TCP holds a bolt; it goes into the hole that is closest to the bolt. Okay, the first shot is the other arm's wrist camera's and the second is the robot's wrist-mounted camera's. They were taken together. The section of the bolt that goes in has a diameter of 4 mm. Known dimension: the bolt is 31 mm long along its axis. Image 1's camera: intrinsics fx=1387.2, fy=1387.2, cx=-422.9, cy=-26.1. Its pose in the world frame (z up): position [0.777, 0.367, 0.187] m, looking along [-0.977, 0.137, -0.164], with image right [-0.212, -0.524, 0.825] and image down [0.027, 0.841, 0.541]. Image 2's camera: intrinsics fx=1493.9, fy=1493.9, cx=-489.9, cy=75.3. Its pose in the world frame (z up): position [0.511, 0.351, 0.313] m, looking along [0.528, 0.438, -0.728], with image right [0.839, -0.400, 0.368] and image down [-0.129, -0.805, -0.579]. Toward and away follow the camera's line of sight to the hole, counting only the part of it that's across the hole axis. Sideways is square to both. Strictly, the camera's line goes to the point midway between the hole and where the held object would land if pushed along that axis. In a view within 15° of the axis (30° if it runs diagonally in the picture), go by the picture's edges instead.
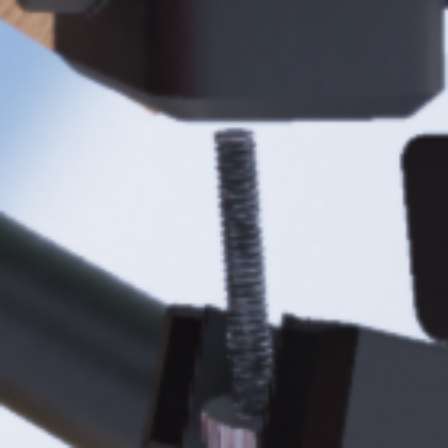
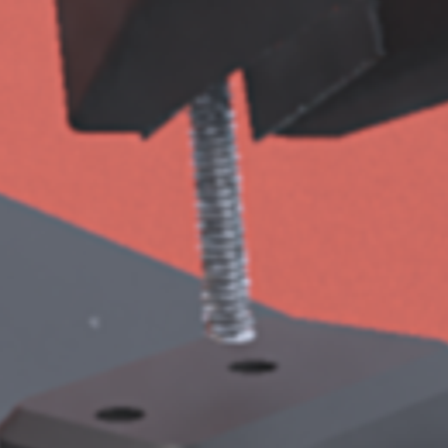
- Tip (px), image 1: (233, 132)
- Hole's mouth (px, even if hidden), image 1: (232, 95)
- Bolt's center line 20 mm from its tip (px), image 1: (248, 332)
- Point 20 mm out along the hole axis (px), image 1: (235, 305)
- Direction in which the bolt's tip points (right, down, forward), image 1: [-0.11, -0.99, -0.08]
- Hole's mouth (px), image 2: (253, 366)
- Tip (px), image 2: (229, 335)
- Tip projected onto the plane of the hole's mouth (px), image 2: (235, 382)
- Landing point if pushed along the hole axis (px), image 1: (233, 88)
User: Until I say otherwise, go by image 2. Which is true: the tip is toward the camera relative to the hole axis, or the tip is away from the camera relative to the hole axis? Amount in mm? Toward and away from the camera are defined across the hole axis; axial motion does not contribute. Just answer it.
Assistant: Toward, 4.6 mm
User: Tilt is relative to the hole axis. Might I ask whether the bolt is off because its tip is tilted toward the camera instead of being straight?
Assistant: No
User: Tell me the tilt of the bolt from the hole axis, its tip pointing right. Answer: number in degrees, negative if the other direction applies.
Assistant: -2
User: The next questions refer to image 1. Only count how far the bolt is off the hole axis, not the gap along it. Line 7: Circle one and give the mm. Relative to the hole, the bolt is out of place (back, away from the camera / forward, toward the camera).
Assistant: Back, away from the camera, 4.9 mm
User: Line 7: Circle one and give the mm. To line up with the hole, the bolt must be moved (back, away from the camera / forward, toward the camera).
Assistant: Forward, toward the camera, 4.9 mm
